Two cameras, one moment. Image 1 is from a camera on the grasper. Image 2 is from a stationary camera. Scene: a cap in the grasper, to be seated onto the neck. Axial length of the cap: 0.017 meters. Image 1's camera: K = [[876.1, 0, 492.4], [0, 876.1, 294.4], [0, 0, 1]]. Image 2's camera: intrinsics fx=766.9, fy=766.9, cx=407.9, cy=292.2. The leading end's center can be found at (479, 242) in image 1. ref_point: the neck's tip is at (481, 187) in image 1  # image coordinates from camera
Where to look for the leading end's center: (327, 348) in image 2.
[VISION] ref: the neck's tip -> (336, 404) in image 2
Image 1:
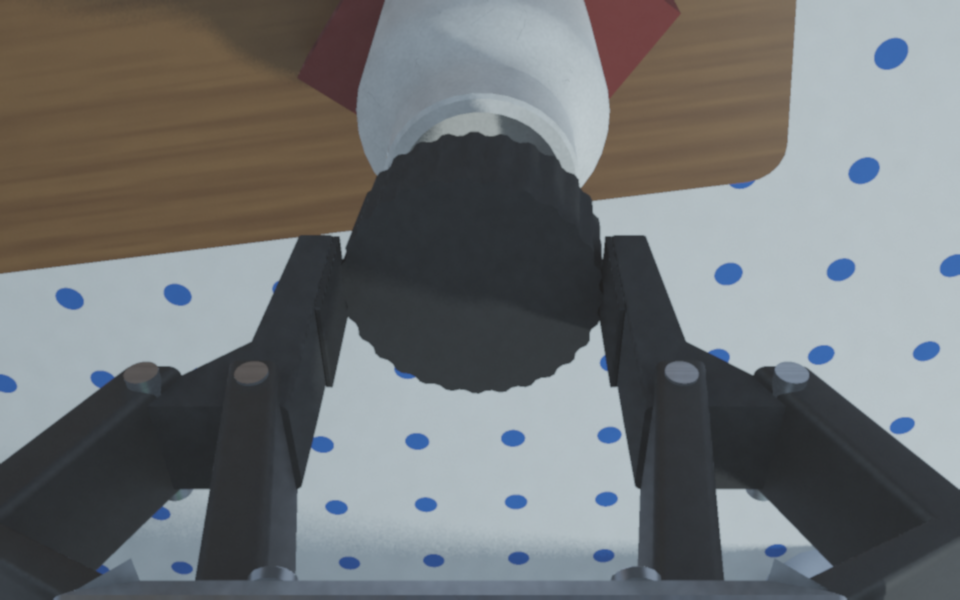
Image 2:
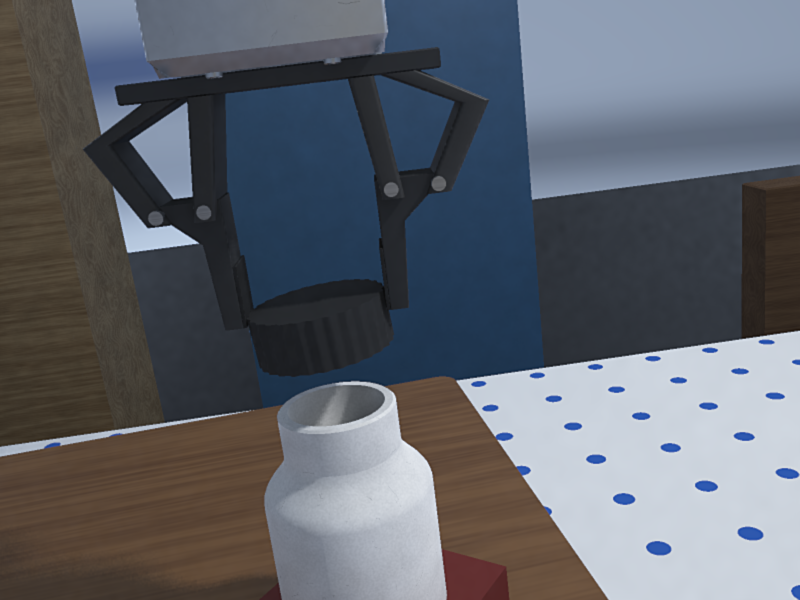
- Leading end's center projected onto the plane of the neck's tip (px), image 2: (335, 404)
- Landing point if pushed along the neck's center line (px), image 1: (480, 188)
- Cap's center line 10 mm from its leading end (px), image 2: (320, 321)
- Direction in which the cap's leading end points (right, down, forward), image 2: [0.19, 0.95, 0.26]
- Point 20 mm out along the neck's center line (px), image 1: (480, 238)

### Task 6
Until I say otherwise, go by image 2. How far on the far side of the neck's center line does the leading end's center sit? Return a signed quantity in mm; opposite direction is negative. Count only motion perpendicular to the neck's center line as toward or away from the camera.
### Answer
-0.3
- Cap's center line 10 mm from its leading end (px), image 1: (474, 271)
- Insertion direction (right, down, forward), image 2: [0.12, 0.96, 0.27]

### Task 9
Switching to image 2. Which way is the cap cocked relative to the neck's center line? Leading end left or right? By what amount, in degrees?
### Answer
5° right

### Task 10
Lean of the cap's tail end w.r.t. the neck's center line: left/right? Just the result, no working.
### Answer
Left
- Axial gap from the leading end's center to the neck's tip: 21.1 mm
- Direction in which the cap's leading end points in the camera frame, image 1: [0.08, -0.59, 0.81]

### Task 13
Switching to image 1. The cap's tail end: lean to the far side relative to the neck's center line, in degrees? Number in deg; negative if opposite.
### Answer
0
